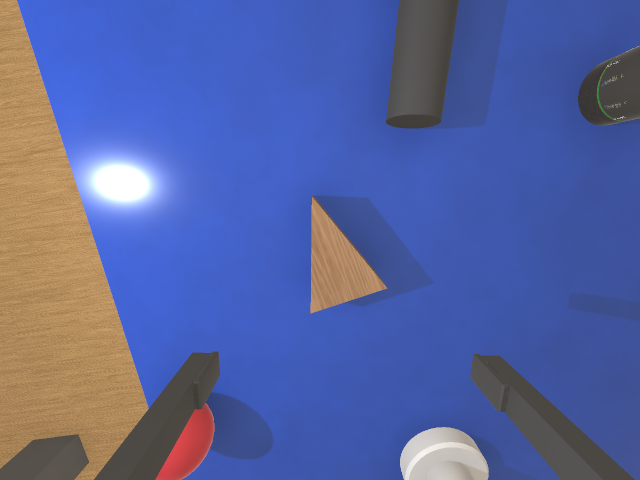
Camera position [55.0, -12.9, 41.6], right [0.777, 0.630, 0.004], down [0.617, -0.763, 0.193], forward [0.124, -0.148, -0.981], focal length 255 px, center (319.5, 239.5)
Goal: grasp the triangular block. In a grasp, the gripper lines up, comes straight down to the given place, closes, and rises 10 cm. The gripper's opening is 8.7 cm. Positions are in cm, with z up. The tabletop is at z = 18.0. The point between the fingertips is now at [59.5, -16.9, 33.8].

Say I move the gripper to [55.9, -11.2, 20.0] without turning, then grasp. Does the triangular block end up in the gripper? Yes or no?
No

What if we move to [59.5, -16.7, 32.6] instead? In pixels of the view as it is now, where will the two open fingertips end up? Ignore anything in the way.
[235, 337] and [456, 339]
